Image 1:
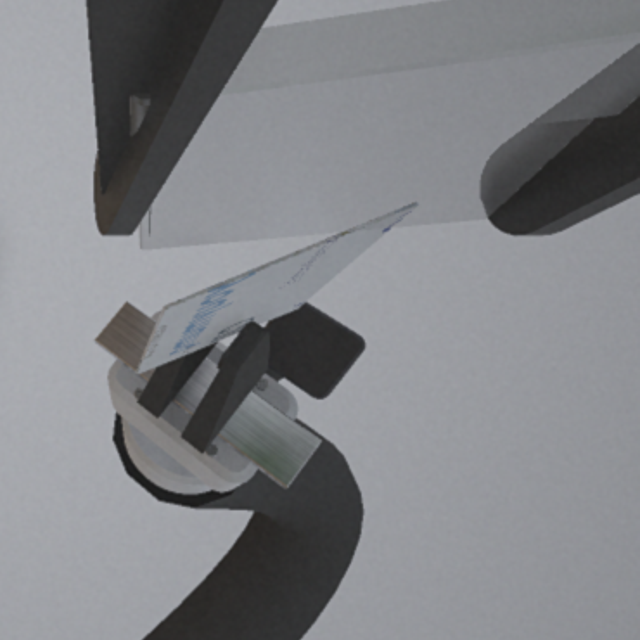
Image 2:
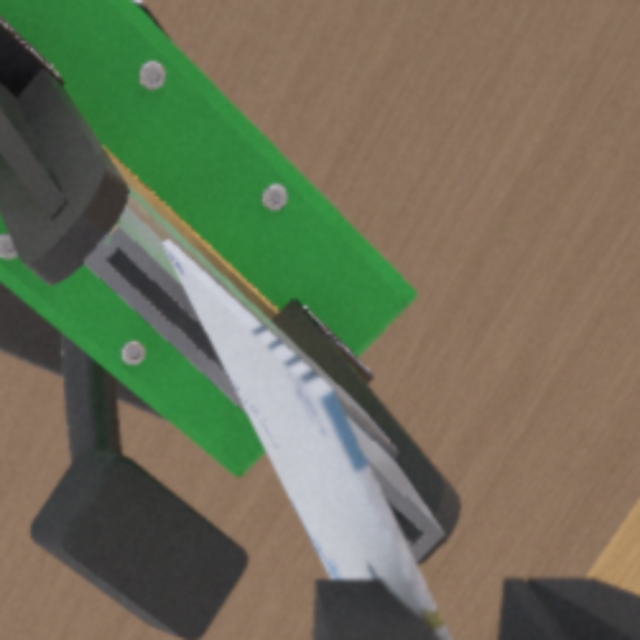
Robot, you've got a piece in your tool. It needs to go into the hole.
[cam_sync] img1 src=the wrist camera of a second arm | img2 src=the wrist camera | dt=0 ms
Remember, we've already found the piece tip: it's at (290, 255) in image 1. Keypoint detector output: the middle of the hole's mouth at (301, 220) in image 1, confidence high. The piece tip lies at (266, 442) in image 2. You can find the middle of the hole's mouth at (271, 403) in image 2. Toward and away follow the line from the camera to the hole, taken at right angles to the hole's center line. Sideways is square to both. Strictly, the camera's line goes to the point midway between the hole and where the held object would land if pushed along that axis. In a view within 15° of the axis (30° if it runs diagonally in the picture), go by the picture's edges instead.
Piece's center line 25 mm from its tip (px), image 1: (261, 288)
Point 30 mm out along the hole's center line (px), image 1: (273, 274)
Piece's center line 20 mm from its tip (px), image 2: (298, 486)
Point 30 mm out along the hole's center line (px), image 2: (296, 463)
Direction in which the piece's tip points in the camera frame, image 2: [-0.08, -0.36, 0.93]
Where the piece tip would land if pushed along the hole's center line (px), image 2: (258, 421)
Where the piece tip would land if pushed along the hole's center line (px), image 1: (301, 234)
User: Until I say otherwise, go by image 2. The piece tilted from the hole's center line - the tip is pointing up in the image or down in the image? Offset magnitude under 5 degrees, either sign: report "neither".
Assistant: neither
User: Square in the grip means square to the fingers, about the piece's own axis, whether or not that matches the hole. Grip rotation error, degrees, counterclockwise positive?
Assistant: +27°
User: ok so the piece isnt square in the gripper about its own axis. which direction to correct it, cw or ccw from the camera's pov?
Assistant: cw
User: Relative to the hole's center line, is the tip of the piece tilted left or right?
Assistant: Left
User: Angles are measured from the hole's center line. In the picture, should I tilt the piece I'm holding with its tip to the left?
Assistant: No
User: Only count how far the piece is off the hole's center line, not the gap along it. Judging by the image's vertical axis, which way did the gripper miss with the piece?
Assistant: Down
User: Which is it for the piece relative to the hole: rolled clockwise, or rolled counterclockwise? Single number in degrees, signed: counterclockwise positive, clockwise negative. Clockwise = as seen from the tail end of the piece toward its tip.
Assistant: -20
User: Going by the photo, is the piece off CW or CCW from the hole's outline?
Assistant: It's off 20° CW.
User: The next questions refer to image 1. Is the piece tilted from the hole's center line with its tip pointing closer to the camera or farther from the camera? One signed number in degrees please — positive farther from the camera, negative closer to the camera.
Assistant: -1
